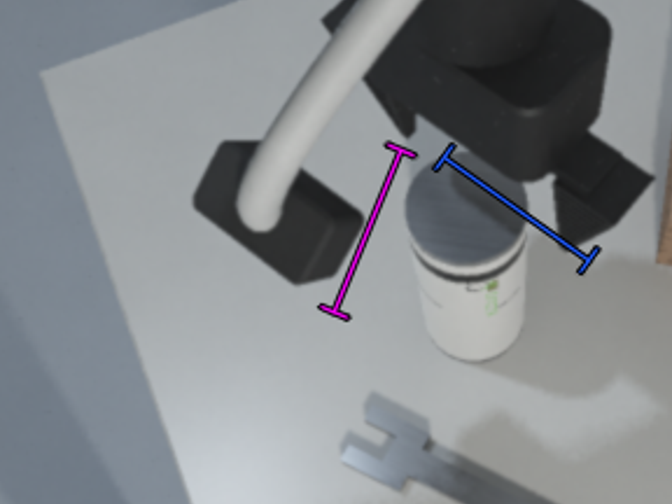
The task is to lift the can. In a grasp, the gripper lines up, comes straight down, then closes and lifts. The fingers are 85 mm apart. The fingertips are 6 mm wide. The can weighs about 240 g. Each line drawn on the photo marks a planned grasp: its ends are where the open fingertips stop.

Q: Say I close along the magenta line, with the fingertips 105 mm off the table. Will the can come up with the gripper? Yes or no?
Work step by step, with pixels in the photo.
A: Open fingertips: (334, 312) and (401, 150)
Way in: clear.
Between the pads: nothing. They close 14 mm to the side of it.
Answer: No
